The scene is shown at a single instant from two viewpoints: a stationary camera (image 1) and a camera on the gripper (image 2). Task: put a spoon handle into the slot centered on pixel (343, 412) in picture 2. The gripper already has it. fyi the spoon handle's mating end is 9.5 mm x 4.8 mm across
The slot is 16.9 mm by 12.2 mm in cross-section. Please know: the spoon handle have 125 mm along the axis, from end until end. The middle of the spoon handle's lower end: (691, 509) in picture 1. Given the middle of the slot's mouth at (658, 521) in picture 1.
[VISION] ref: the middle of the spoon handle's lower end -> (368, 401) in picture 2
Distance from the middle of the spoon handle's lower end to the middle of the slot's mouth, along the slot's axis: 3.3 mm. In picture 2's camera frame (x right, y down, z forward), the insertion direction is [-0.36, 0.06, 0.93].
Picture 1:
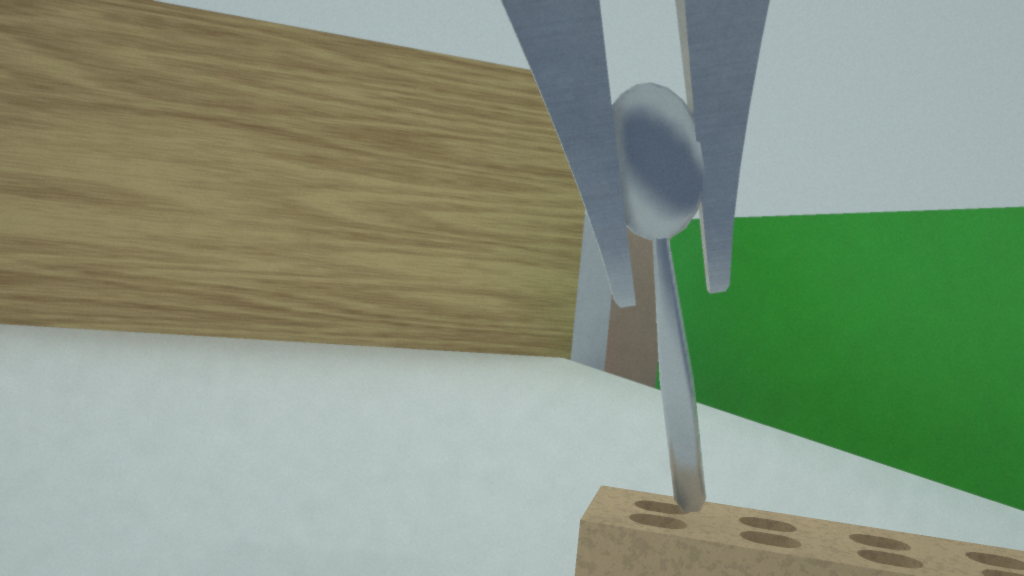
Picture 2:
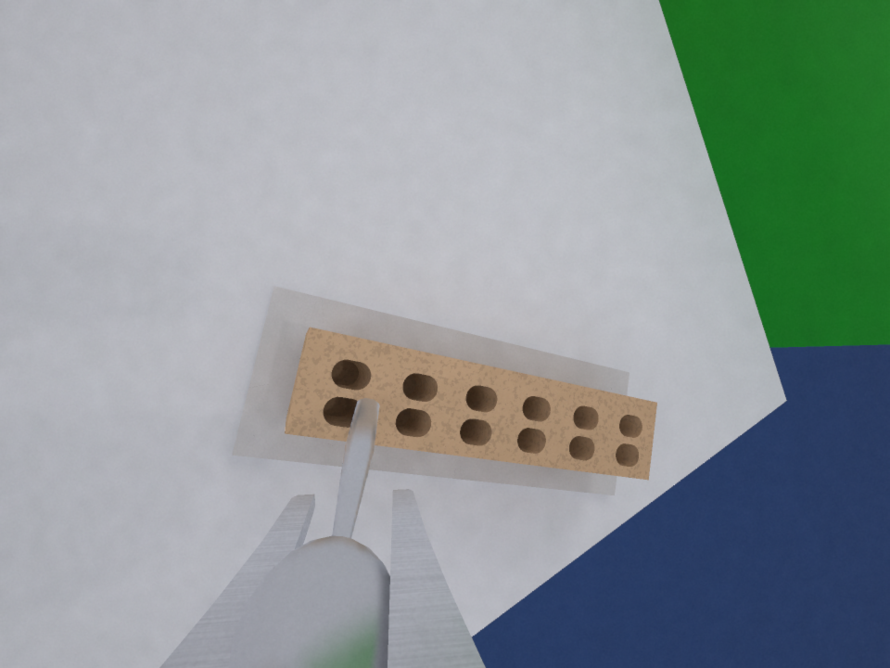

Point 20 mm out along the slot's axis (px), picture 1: (665, 453)
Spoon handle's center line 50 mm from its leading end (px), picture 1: (673, 353)
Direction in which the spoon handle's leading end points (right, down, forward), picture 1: [0.16, 0.95, 0.28]
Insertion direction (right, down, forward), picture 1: [-0.10, 0.99, 0.02]
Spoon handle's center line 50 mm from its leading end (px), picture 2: (356, 462)
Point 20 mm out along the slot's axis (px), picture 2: (350, 418)
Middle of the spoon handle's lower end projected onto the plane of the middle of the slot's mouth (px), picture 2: (367, 401)
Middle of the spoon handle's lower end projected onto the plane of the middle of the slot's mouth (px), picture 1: (690, 520)

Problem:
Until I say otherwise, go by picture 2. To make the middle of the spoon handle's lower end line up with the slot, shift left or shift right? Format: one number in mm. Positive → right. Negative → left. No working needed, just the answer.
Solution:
-10.1

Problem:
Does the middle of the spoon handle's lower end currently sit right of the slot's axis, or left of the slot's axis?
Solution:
Right

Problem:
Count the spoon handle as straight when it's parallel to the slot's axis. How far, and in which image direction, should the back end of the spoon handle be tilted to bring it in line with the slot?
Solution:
14° to the right

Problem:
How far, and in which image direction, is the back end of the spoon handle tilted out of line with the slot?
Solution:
14° to the left

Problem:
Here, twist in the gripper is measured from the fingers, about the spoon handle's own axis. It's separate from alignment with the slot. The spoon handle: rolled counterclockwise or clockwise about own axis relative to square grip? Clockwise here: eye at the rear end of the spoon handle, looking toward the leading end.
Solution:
Clockwise

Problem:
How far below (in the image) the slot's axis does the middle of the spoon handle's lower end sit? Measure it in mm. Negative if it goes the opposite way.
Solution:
-4.3

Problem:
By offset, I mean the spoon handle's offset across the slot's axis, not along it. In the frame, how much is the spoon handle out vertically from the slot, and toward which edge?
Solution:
4.3 mm, toward the top edge

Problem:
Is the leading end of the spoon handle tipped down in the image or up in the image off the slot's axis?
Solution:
Up

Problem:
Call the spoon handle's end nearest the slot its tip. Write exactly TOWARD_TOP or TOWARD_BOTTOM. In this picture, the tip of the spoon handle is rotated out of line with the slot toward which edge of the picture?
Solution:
TOWARD_TOP

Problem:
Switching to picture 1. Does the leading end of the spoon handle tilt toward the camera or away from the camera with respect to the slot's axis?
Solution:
Away
